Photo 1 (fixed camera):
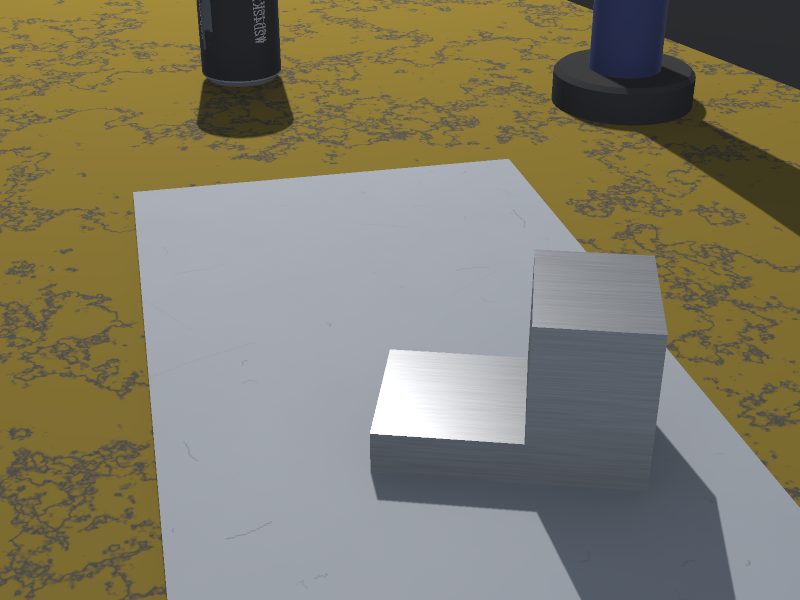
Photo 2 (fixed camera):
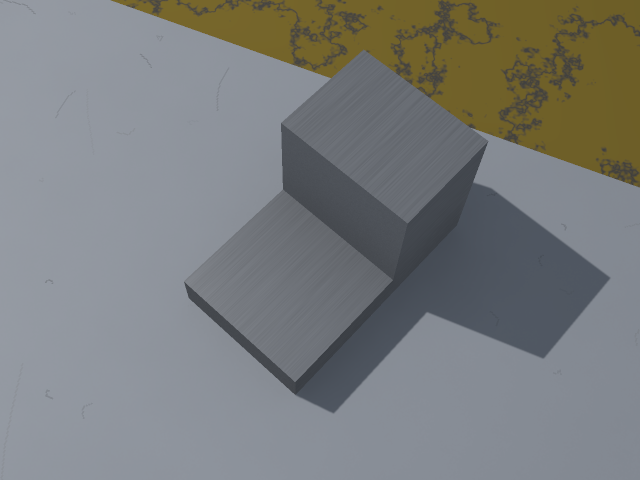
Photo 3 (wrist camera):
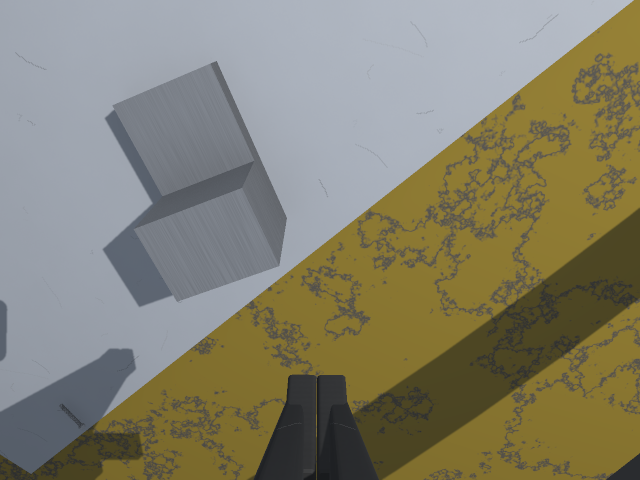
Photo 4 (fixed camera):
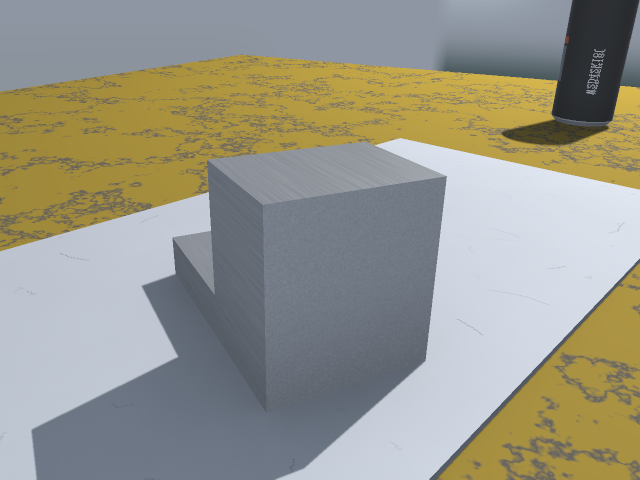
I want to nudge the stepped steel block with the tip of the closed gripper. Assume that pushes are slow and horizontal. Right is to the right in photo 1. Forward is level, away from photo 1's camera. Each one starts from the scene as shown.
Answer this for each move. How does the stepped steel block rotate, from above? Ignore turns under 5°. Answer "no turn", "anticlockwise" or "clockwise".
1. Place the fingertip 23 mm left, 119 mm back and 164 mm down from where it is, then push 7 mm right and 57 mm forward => anticlockwise
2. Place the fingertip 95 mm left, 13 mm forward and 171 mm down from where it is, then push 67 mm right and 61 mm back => anticlockwise
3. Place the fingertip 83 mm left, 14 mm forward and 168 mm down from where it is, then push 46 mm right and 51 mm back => anticlockwise
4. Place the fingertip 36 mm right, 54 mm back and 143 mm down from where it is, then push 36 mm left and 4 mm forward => no turn
